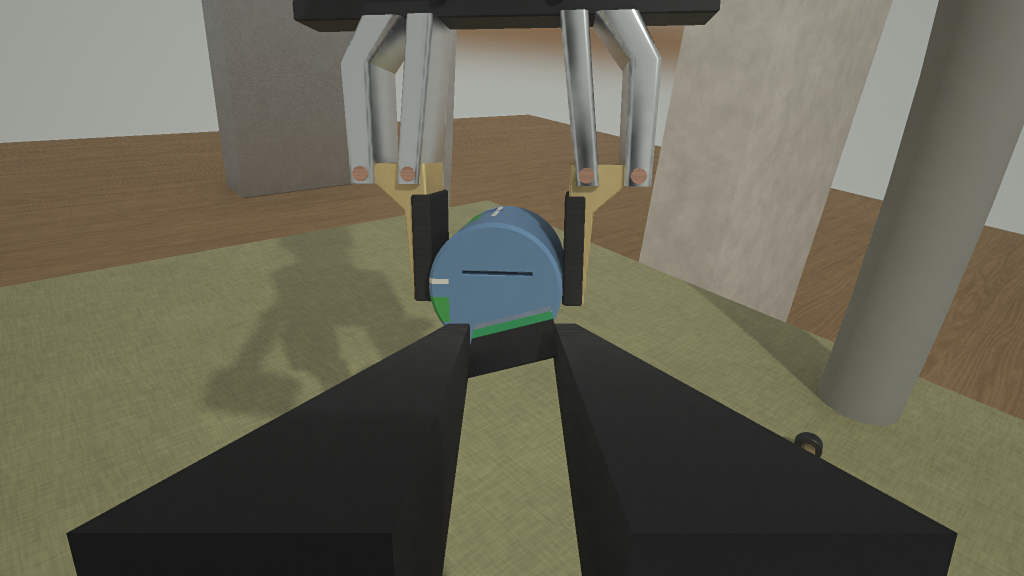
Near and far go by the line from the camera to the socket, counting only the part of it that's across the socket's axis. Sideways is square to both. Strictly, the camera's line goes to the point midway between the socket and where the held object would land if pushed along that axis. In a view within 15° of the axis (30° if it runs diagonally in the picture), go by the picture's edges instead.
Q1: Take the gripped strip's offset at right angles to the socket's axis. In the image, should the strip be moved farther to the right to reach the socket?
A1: No
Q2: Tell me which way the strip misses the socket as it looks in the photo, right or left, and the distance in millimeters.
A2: Right, 9 millimeters
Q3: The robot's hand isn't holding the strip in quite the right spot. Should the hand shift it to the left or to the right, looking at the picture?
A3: It should shift it to the left.
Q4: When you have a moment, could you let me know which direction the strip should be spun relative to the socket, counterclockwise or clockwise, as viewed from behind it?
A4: Clockwise
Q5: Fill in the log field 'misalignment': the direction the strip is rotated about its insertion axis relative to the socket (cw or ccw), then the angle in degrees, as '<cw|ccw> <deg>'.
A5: ccw 15
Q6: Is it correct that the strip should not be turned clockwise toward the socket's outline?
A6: No
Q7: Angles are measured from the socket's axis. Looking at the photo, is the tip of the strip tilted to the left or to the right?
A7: To the left.
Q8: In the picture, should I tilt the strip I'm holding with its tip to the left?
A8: No
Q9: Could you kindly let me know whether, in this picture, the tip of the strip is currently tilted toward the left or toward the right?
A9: The tip is tilted toward the left.
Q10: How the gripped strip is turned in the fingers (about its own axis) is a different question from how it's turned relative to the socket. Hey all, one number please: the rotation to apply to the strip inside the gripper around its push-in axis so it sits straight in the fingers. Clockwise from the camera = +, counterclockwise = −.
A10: 15°
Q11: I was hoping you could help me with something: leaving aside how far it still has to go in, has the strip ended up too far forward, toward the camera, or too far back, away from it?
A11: back
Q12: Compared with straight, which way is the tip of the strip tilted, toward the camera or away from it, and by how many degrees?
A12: Away from the camera, 3°
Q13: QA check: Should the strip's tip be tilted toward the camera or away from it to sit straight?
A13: The tip should be tilted 3° toward the camera.
